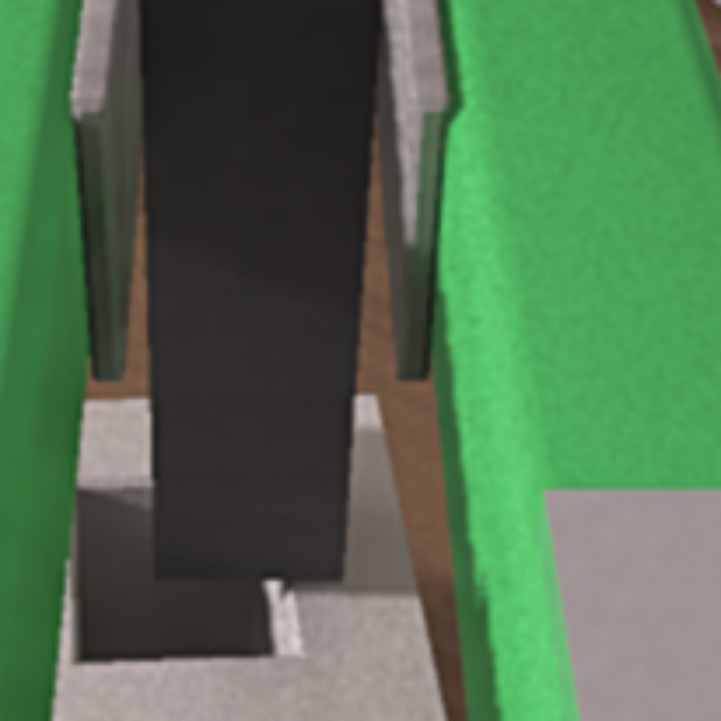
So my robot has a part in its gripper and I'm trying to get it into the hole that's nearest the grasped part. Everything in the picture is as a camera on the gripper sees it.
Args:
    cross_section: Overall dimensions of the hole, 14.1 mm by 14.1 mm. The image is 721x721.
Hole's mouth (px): (180, 563)
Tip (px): (249, 497)
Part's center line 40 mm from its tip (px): (258, 63)
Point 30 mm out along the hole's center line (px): (213, 221)
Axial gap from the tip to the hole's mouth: 3.0 mm
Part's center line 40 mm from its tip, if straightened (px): (306, 20)
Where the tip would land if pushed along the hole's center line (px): (245, 528)
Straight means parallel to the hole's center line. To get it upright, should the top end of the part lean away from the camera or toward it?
away
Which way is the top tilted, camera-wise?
Toward the camera.
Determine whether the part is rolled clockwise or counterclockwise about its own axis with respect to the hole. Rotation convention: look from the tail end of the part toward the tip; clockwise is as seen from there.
Clockwise
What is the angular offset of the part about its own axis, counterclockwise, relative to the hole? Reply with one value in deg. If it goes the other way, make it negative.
-6
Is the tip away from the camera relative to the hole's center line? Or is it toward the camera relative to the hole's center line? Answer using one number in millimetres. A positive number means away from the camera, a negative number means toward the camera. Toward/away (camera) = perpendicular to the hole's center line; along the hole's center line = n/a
3.6
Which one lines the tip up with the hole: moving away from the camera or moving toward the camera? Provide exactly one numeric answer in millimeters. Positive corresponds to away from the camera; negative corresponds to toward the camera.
-3.6
